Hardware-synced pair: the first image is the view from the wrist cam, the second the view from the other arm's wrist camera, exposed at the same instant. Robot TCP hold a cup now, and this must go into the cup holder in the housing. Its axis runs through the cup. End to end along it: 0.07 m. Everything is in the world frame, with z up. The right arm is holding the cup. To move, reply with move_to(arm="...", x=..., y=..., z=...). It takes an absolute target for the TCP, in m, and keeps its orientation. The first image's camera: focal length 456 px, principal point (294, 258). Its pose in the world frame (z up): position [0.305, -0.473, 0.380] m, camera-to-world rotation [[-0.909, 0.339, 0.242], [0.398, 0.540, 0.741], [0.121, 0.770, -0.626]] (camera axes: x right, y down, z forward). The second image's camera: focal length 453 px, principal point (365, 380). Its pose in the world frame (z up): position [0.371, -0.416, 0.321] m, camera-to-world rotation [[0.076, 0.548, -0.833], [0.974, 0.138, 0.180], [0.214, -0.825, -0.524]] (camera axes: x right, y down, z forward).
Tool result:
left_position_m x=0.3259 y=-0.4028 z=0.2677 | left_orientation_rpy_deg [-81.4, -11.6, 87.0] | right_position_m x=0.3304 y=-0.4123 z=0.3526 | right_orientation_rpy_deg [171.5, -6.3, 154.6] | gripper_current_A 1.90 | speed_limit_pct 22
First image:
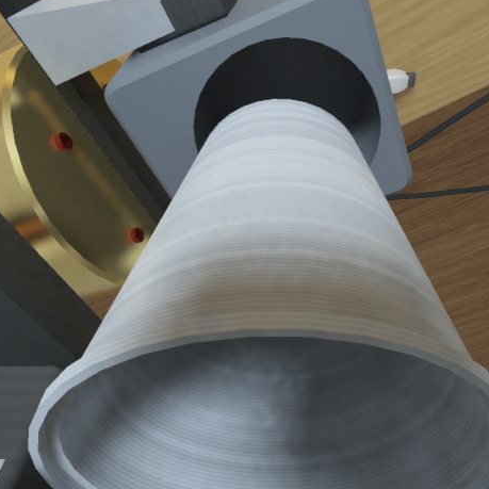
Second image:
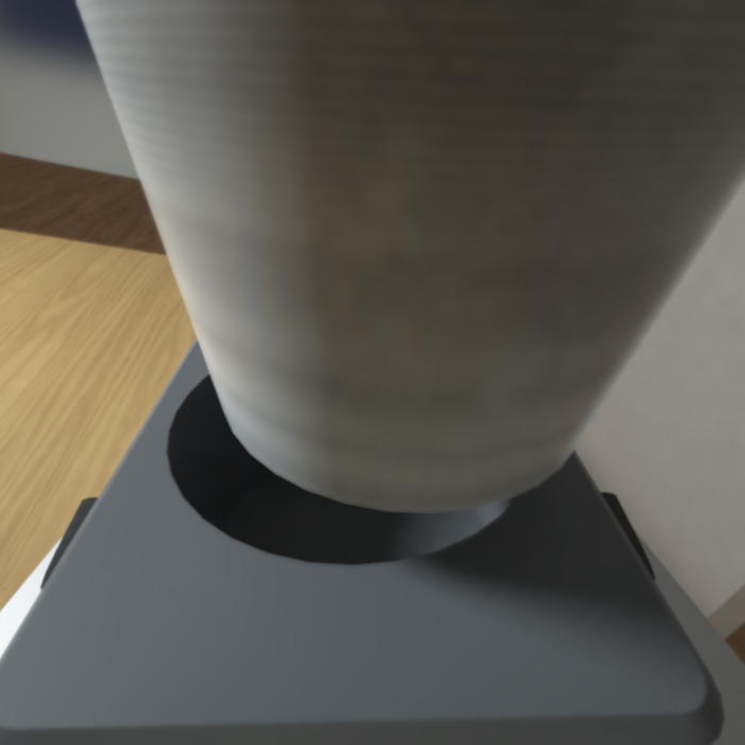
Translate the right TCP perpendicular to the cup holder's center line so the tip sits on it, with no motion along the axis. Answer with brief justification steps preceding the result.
Now at x=0.3304 y=-0.4123 z=0.3526
Move by x=-0.0044 y=-0.0050 z=-0.0010
x: 0.3304 - 0.0044 = 0.3260
y: -0.4123 - 0.0050 = -0.4173
z: 0.3526 - 0.0010 = 0.3516
Answer: move_to(arm="right", x=0.3260, y=-0.4173, z=0.3516)
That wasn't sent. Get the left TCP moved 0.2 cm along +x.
move_to(arm="left", x=0.3279, y=-0.4028, z=0.2677)
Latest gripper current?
1.90 A
